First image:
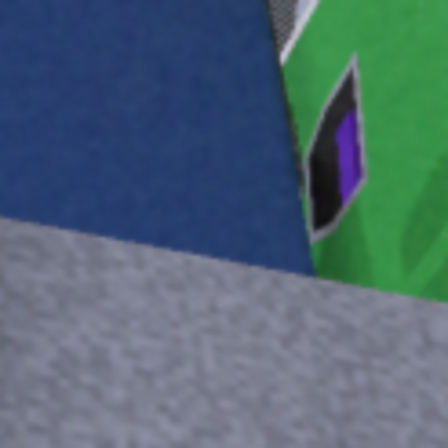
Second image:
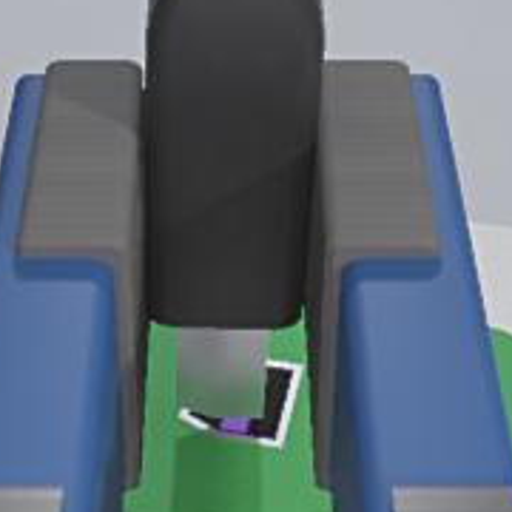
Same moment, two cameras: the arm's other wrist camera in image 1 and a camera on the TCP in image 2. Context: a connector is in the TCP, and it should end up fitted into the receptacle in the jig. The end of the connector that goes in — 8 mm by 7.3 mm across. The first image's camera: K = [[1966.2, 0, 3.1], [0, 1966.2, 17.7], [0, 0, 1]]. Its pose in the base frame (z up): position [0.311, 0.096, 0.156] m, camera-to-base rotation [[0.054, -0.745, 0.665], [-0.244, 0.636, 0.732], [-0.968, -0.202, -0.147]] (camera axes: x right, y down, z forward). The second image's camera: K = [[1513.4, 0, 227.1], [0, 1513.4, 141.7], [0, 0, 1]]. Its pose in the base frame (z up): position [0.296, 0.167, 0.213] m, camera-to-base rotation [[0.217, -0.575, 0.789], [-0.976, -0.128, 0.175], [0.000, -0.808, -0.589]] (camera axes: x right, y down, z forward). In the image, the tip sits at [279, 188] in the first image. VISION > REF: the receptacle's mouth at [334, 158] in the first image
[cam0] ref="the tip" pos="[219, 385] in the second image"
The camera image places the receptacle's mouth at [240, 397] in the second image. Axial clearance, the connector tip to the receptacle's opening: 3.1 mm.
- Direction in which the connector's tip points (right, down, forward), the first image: [0.96, 0.24, 0.15]
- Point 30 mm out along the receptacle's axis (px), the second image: [242, 117]
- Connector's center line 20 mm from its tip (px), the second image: [227, 199]
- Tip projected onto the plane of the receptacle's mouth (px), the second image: [219, 411]
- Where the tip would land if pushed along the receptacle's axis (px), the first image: [327, 197]

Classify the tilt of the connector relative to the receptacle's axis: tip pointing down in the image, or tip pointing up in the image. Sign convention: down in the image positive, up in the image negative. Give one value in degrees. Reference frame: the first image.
2

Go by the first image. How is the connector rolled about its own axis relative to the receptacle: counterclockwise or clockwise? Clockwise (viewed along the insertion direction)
Counterclockwise

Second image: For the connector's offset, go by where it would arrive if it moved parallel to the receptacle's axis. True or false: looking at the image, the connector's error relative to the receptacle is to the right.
False

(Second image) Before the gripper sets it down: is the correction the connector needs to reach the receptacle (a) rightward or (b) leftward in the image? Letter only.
a
